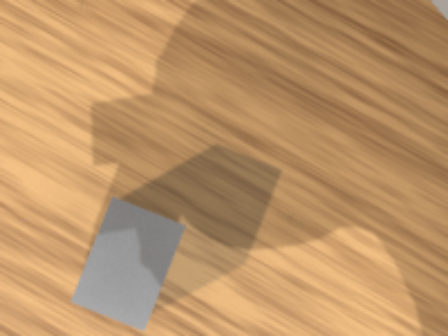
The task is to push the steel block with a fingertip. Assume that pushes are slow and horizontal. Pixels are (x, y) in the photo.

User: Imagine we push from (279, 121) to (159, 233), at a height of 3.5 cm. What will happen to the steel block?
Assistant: It slides along with almost no turn.
